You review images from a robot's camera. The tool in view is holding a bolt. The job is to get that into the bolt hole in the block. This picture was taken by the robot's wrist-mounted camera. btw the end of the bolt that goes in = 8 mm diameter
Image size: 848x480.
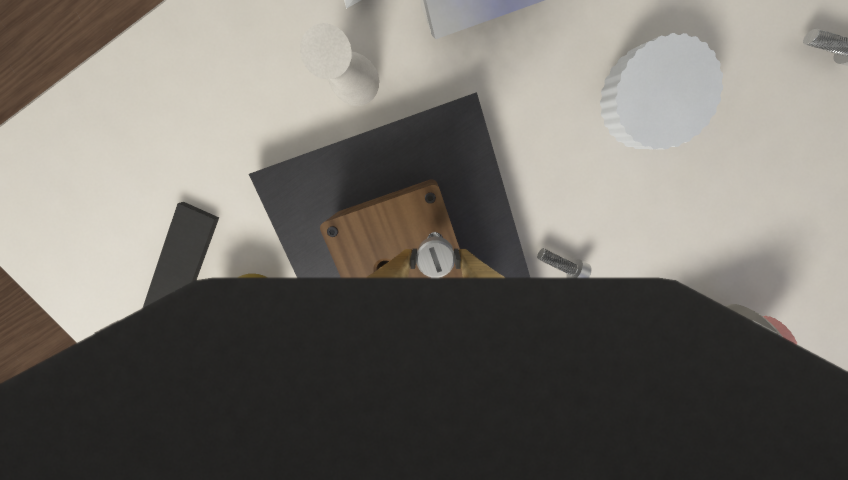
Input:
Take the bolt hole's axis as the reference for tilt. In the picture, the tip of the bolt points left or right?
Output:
right
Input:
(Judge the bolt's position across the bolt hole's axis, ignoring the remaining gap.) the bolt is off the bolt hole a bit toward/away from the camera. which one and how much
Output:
toward, 20.1 mm
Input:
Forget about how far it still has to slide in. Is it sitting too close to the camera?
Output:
Yes
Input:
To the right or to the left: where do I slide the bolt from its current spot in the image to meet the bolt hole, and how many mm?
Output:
To the left, 22.1 mm
